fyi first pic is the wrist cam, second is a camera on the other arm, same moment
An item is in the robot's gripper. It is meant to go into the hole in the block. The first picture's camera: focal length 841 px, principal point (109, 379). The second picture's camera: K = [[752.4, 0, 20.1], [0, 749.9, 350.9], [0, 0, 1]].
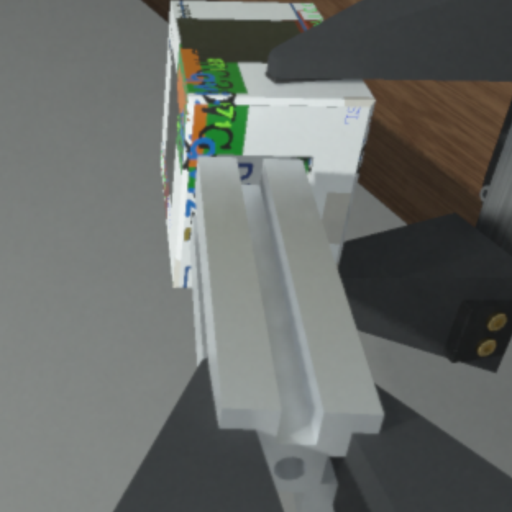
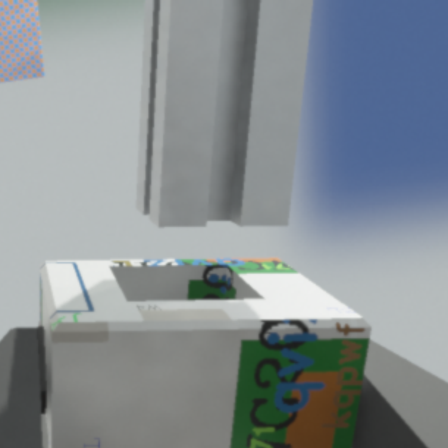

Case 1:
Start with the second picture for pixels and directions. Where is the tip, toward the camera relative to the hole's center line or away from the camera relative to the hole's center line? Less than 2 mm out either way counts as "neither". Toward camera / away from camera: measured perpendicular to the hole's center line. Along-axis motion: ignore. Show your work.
The second picture: tip at (206, 216), hole at (181, 281)
The first picture: tip at (243, 205), hole at (255, 202)
Let g be the gap along the axis, d the offset away from the second picture's camera, and s the offset to the right in the second picture
s ≈ 3.2 mm
In the second picture it looks 10.9 mm out along the axis: 0.96 g + 0.27 d = 10.9
In the first picture it looks -2.3 mm across the axis (right is positive): -0.81 d + 0.58 s = -2.3
Solving: g = 9.9 mm, d = 5.1 mm
=> away
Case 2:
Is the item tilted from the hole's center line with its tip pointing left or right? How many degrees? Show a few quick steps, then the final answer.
Tip at (206, 216)
30 mm back along its center line: (221, 19)
If it were straight, that would be at (222, 19)
The difference has a component of 1.2 px left
At about 6.79 px/mm, that's 1.2 / 6.79 = 0.2 mm
Its rear end leans asin(0.2 / 30) = 0° that way
=> 0 deg
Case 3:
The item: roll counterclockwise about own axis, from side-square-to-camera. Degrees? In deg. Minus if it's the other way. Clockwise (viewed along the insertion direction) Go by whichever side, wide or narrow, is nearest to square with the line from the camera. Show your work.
Across its tip, its midline runs from (146, 217) to (266, 216)
Square to the camera, that would run from (145, 214) to (269, 218)
So it's rolled about 15° counterclockwise
=> 15
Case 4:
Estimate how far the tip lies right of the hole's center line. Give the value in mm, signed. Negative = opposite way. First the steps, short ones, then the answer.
Tip at (206, 216), hole at (181, 281)
Gap along the axis ≈ 9.9 mm
Pushed straight in, it lands at (201, 274)
Its miss has a component of 19.8 px right
Scale that way ≈ 6.11 px/mm
Offset = 19.8 / 6.11 = 3.2 mm
=> 3.2
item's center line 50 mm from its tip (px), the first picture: (270, 356)
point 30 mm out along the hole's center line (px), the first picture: (276, 278)
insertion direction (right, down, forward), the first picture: [0.00, -0.63, 0.77]
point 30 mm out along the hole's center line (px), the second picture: (194, 89)
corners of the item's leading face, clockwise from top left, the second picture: (135, 208), (247, 207), (288, 226), (158, 227)
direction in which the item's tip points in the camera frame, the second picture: [0.00, 0.95, 0.32]
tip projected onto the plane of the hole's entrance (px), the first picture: (238, 182)
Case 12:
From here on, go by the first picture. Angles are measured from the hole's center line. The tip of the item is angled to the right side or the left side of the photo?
It is angled to the right side.
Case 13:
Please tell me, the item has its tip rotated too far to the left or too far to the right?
Too far to the right.
